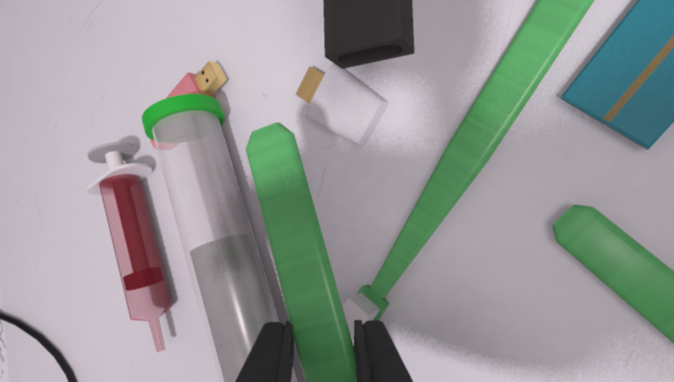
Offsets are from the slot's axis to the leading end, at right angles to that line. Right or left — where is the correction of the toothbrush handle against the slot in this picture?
Right
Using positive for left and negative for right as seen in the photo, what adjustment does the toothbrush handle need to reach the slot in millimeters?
-25.8 mm
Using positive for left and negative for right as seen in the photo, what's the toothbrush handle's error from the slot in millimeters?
+25.8 mm
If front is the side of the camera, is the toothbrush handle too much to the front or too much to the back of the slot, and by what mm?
Too much to the back, 18.4 mm.
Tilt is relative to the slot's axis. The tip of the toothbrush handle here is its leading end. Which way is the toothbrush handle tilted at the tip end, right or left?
Left
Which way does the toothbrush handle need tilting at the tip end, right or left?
Right
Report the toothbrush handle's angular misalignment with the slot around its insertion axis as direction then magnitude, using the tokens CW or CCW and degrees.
CW 13
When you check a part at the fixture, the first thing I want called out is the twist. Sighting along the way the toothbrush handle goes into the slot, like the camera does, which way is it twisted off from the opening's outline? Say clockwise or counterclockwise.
clockwise
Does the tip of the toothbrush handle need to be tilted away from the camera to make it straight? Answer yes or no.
no
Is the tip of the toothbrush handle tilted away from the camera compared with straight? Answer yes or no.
yes
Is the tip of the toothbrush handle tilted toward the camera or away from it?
away
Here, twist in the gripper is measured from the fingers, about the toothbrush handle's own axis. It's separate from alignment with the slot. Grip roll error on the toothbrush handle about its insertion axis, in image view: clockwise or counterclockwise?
counterclockwise
